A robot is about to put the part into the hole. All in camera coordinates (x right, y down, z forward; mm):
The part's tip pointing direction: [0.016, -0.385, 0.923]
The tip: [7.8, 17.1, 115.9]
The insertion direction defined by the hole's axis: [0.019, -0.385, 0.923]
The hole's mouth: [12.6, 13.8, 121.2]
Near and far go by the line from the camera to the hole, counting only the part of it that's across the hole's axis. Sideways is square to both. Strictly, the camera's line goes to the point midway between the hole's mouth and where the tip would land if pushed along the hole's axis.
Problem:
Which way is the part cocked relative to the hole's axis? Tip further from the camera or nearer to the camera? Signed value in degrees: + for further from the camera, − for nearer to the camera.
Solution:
0
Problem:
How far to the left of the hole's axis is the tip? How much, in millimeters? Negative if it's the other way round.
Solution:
4.7
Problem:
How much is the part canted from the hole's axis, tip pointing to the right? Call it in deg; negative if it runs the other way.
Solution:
0
